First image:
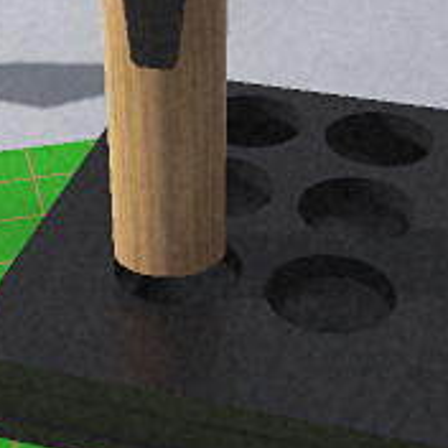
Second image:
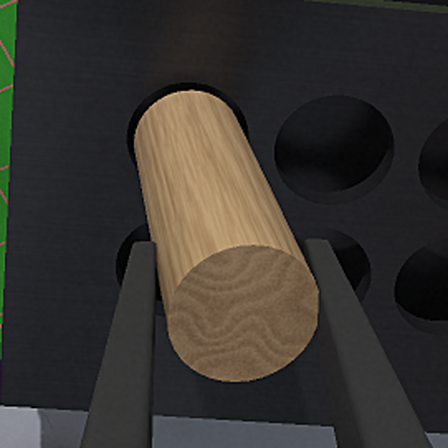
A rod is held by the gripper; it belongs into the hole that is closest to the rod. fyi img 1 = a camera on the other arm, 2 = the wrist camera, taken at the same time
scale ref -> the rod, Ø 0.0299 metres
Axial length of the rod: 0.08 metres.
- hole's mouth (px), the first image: (177, 266)
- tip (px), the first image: (169, 249)
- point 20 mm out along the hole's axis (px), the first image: (177, 204)
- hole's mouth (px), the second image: (187, 139)
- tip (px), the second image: (187, 140)
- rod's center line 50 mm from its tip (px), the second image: (218, 233)
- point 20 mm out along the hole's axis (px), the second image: (189, 173)
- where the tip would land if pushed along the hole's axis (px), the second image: (187, 132)
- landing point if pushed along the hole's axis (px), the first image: (170, 265)
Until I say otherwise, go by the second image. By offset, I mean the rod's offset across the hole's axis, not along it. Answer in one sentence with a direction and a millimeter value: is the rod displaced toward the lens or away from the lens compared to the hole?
It is displaced 2 mm toward the lens.
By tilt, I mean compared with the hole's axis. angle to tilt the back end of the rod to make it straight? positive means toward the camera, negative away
-2°
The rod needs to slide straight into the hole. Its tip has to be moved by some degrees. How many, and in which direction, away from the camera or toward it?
2 degrees, toward the camera.
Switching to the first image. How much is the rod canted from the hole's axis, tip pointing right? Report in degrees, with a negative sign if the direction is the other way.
1
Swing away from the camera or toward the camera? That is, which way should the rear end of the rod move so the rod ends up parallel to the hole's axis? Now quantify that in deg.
toward, 7°
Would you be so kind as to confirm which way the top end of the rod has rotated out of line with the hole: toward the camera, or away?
Away
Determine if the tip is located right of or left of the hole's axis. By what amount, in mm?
left, 2 mm
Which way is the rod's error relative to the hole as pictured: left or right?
Left
